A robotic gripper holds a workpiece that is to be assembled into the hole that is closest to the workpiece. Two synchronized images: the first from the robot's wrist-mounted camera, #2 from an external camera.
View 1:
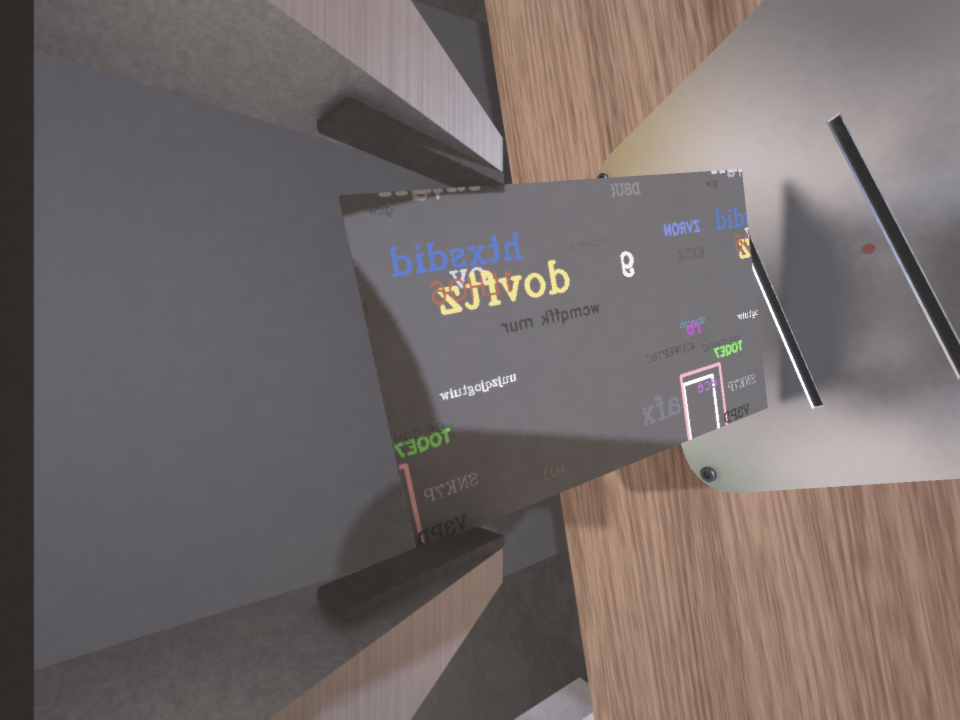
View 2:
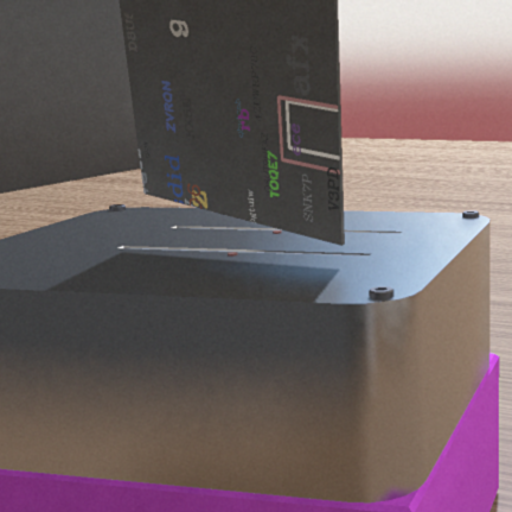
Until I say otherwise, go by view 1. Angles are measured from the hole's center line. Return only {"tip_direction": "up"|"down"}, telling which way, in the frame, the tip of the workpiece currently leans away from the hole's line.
{"tip_direction": "up"}
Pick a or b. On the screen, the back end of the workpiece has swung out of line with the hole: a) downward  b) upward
a
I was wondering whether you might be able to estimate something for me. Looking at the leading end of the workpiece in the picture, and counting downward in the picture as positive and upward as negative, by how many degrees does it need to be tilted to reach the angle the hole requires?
+7°
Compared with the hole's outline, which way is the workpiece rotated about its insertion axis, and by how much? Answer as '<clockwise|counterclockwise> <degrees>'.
clockwise 19
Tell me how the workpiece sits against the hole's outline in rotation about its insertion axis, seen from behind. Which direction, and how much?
Clockwise, 19 degrees
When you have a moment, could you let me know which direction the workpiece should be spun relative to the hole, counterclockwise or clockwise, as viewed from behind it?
Counterclockwise
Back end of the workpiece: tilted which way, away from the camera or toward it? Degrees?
Away from the camera, 6°
